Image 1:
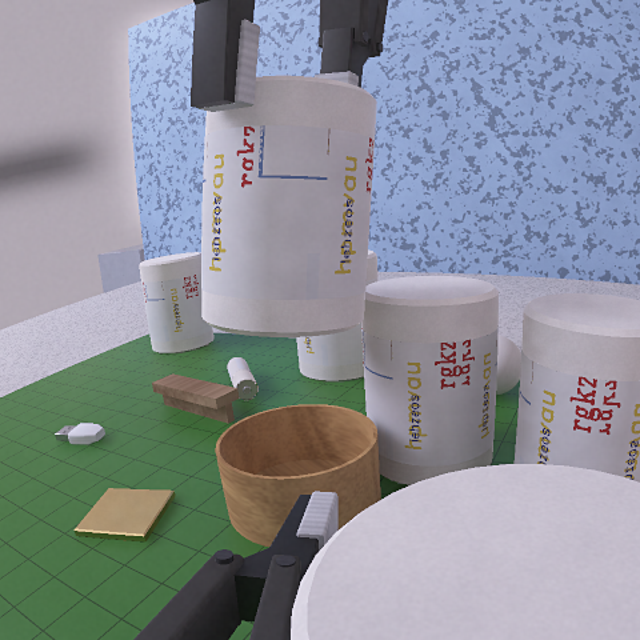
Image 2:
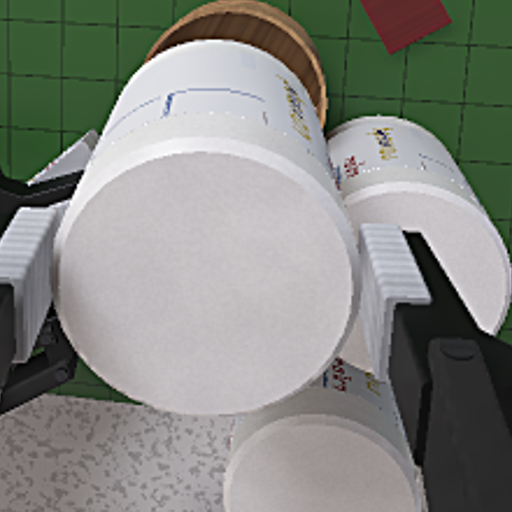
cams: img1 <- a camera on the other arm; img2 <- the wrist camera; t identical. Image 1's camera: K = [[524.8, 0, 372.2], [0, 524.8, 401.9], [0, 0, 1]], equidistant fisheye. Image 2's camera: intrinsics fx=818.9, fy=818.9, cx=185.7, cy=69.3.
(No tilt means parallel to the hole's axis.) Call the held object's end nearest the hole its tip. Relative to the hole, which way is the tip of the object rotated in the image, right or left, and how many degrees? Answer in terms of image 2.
Left, 4.8 degrees
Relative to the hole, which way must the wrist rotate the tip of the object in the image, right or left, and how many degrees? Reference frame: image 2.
Right, 4.8 degrees
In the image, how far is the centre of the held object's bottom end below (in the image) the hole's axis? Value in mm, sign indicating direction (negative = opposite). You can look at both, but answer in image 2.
+0.1
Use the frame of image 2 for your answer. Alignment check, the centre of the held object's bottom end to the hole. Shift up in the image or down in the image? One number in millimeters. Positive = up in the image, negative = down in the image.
+0.1
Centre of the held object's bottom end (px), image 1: (283,319)
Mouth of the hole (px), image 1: (295,436)
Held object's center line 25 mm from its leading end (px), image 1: (284,249)
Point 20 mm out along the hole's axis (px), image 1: (290,388)
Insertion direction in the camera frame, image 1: [0.05, 0.92, 0.39]
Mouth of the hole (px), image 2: (229,102)
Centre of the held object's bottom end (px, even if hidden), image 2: (214,139)
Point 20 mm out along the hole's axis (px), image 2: (224,116)
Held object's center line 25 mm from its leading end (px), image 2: (212,174)
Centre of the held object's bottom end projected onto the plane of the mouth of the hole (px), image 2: (229,102)
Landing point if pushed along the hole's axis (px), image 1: (296,436)
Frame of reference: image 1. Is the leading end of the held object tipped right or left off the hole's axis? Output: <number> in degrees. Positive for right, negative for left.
-6.6
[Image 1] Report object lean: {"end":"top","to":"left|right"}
{"end":"top","to":"right"}
